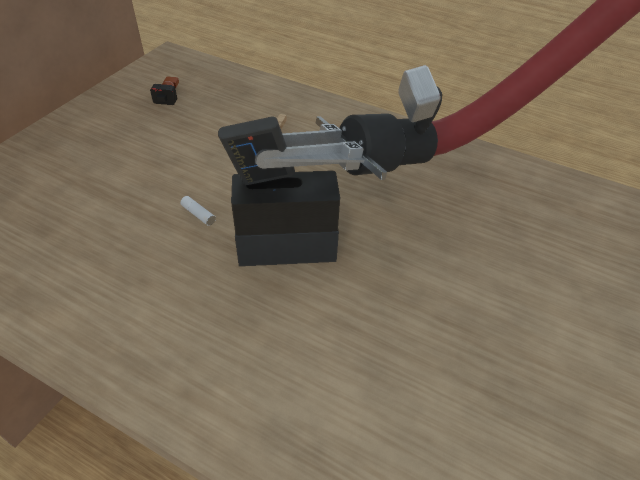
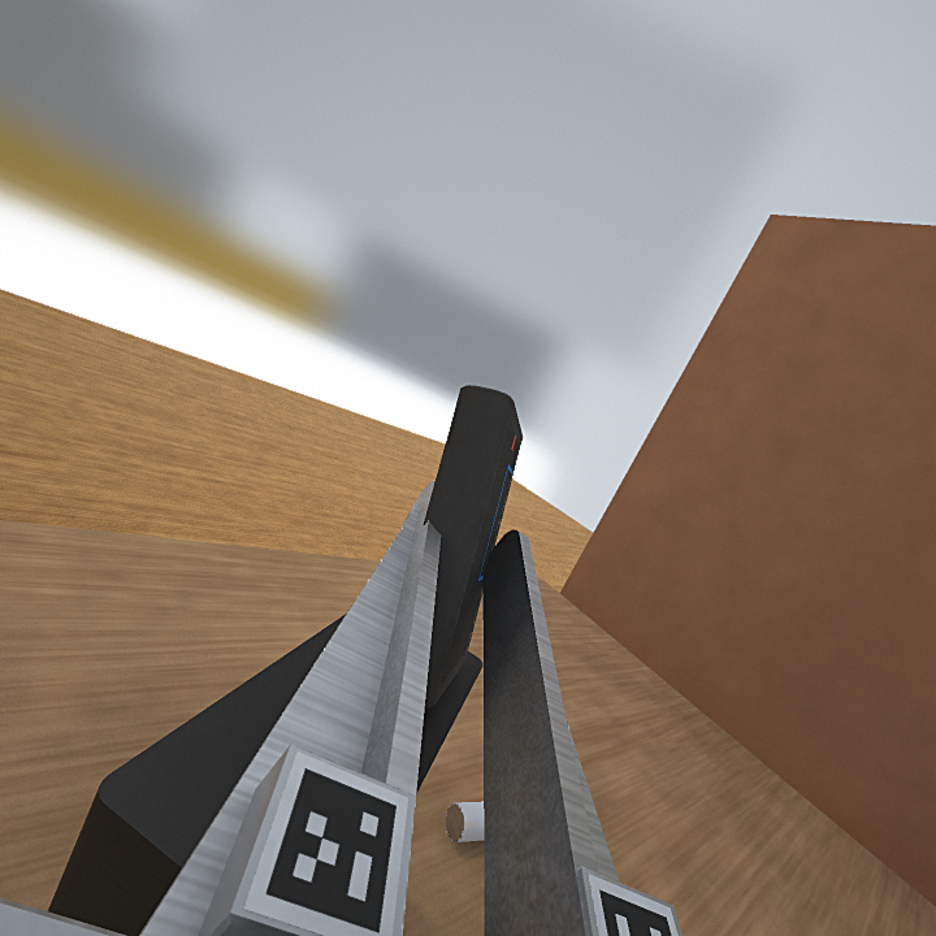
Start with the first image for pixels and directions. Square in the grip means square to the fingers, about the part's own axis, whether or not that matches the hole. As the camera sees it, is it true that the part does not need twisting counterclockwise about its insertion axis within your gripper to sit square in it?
No
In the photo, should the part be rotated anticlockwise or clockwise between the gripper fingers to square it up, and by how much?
It should be rotated 26° anticlockwise between the fingers.
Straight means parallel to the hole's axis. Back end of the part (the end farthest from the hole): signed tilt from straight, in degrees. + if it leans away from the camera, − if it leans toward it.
-14°
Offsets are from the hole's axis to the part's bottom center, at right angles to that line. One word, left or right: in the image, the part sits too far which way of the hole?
left
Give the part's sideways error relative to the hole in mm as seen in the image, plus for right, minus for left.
-5.2 mm
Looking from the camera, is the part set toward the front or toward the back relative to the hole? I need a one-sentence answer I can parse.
It is set toward the back.
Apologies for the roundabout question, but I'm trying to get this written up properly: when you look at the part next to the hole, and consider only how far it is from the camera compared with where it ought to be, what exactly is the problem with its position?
It's too far from the camera
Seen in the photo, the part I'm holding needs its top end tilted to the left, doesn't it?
No
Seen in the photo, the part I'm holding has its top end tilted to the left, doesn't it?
Yes
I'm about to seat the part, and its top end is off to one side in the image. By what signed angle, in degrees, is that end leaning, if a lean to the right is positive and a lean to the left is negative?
-12°
